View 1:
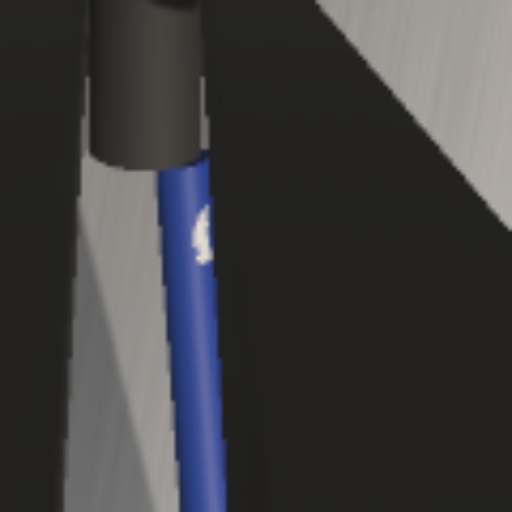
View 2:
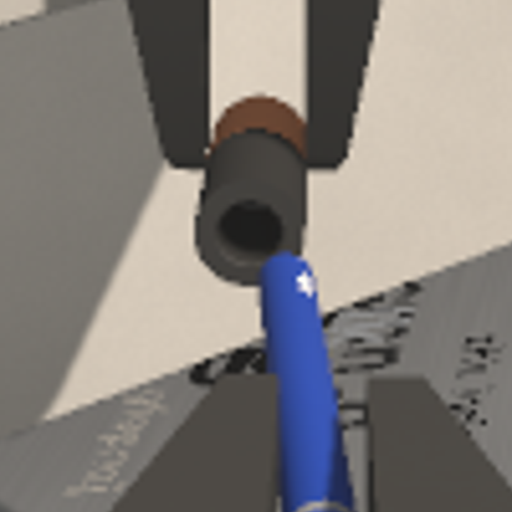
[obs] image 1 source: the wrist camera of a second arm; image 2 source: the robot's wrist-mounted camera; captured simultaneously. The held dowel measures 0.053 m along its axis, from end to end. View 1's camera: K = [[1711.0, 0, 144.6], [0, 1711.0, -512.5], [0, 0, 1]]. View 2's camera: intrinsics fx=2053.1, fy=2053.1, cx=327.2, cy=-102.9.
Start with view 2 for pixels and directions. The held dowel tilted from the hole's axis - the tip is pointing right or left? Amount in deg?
4° left

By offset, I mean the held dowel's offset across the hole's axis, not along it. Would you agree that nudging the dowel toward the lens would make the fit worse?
No

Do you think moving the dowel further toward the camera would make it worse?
No

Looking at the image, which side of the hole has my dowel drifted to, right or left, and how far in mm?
Right, 3.0 mm

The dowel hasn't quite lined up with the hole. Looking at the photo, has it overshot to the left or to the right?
It has overshot to the right.

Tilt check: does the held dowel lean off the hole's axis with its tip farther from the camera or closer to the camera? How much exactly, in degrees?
1° farther
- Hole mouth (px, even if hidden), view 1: (145, 147)
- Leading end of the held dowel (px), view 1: (181, 156)
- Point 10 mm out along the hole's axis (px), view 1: (145, 282)
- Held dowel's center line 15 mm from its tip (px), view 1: (196, 354)
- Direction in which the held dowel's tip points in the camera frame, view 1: [-0.07, -1.00, -0.01]
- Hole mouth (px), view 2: (249, 233)
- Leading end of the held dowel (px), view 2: (285, 280)
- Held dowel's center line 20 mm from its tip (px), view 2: (301, 387)
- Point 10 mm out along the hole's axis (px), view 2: (243, 280)
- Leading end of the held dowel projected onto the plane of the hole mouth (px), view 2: (286, 272)
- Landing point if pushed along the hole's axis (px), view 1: (181, 131)
